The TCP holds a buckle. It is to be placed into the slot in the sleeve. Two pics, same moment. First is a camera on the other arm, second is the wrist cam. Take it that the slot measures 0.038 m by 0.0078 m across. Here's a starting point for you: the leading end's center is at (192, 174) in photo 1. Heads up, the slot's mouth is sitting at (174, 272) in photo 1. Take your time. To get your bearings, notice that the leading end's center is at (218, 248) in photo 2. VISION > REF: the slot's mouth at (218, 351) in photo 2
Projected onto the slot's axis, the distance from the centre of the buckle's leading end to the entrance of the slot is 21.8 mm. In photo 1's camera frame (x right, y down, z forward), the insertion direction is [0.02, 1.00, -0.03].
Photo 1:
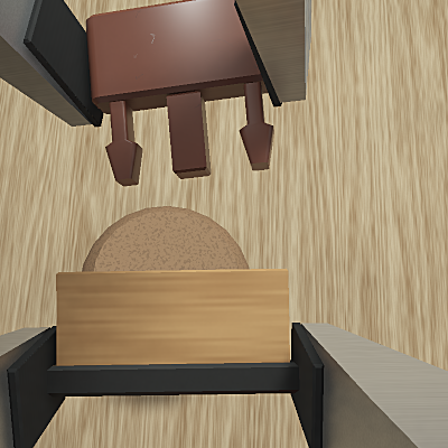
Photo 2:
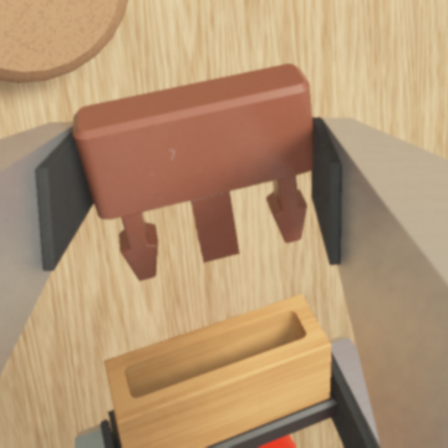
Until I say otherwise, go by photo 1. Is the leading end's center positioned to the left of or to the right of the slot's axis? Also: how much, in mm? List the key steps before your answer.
Leading end at (192, 174), slot at (174, 272)
Gap along the axis ≈ 21.8 mm
Pushed straight in, it lands at (194, 274)
Its miss has a component of 19.2 px to the right
Scale that way ≈ 4.73 px/mm
Offset = 19.2 / 4.73 = 4.1 mm
Answer: right, 4.1 mm

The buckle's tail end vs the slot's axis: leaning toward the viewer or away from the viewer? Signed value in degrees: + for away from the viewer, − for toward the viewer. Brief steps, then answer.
Leading end at (192, 174)
30 mm back along its center line: (181, 40)
If it were straight, that would be at (190, 39)
The difference has a component of 0.8 px away from the viewer
At about 2.06 px/mm, that's 0.8 / 2.06 = 0.4 mm
Its tail end leans asin(0.4 / 30) = 1° that way, so its leading end points toward the viewer
Answer: 1

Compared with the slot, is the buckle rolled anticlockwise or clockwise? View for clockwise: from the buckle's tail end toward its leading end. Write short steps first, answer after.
Across its leading end, its midline runs from (119, 183) to (268, 165)
Matched to the slot, that would run from (116, 181) to (268, 168)
So it's rolled about 8° clockwise
Answer: clockwise

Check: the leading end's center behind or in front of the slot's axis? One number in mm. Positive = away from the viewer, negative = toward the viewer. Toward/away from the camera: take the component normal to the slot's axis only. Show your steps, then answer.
Photo 1: leading end at (192, 174), slot at (174, 272)
Photo 2: leading end at (218, 248), slot at (218, 351)
Let g be the gap along the axis, d the offset away from photo 1's camera, and s the offset to the right in photo 1
s ≈ 4.1 mm
In photo 1 it looks 21.3 mm out along the axis: 1.0 g - 0.06 d = 21.3
In photo 2 it looks 19.1 mm out along the axis: 0.61 g + 0.76 d + 0.23 s = 19.1
Solving: g = 21.7 mm, d = 6.5 mm
Answer: 6.5

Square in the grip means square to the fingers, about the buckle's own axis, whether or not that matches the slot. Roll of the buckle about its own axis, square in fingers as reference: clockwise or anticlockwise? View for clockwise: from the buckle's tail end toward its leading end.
anticlockwise
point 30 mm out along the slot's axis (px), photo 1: (172, 128)
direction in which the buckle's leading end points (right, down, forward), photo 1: [0.09, 1.00, -0.04]
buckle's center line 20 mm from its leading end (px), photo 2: (205, 170)
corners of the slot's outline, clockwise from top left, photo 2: (123, 367), (293, 308), (308, 336), (131, 400)
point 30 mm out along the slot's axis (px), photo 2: (208, 245)
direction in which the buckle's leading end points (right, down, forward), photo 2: [0.09, 0.85, 0.51]
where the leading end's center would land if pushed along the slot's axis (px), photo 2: (224, 321)

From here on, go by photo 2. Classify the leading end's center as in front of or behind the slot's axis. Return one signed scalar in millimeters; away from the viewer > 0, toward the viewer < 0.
7.4

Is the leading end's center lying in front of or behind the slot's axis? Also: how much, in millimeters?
behind, 7.4 mm

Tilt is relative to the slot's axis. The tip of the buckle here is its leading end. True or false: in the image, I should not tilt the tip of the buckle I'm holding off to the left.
False

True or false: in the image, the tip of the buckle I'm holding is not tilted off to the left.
True
